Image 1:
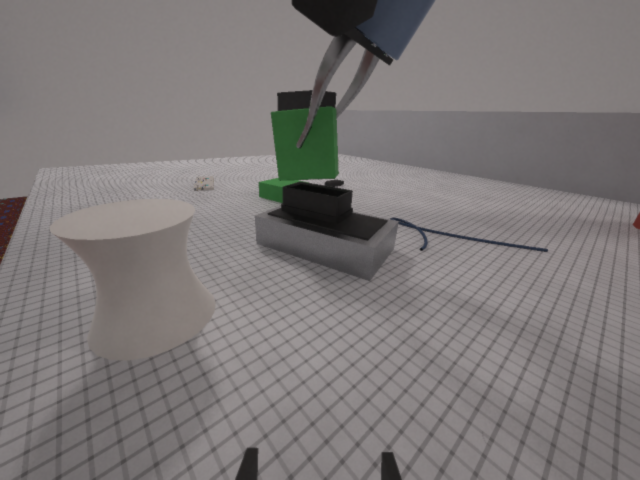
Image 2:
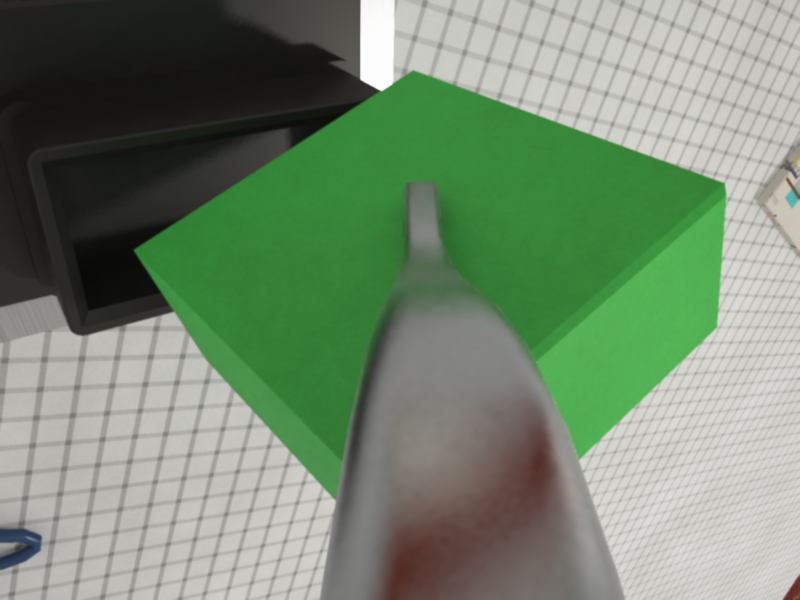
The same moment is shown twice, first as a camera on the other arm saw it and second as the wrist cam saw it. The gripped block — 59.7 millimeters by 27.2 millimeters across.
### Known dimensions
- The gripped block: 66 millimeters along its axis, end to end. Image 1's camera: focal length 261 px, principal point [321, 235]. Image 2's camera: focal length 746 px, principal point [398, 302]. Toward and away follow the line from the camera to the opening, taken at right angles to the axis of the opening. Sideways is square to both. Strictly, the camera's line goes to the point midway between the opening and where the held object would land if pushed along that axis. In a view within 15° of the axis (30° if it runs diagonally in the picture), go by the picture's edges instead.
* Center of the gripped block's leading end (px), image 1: [309, 177]
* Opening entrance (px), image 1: [317, 188]
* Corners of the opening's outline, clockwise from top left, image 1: [286, 186], [301, 182], [348, 190], [336, 196]
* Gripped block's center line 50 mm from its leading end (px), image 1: [305, 127]
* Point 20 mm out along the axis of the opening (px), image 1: [318, 169]
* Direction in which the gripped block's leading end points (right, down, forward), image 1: [0.06, 0.93, 0.36]
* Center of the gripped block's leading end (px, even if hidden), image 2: [306, 212]
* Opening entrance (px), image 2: [241, 212]
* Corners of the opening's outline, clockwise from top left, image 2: [56, 171], [380, 116], [378, 242], [90, 316]
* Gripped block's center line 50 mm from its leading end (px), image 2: [496, 338]
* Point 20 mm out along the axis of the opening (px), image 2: [284, 257]
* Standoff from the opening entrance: 10.6 mm
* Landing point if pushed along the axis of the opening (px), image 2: [283, 191]
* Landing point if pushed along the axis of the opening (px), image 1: [309, 187]
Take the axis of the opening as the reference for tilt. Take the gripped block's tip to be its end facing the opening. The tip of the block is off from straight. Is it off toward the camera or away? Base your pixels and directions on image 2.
toward
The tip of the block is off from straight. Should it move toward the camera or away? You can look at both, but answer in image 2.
away
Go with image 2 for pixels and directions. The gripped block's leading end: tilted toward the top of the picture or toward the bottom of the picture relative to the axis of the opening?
Down
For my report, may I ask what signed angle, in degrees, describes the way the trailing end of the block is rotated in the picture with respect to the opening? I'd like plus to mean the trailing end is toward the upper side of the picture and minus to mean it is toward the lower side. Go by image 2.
+6°
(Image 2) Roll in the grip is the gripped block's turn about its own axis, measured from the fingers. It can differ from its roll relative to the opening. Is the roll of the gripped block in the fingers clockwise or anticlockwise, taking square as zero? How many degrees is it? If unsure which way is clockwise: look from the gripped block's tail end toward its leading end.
Anticlockwise, 18°
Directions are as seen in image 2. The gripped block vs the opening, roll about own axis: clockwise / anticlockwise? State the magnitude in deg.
Anticlockwise, 20°
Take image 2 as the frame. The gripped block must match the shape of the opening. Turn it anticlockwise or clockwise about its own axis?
Clockwise
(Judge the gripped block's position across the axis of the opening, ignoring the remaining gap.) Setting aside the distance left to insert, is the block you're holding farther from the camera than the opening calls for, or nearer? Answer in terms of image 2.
Farther
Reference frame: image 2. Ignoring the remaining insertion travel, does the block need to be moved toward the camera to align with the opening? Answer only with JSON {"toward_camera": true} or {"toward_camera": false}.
{"toward_camera": true}
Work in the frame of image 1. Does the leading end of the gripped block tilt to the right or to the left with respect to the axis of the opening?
Right
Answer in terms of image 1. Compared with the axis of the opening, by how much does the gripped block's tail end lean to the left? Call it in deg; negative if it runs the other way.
6
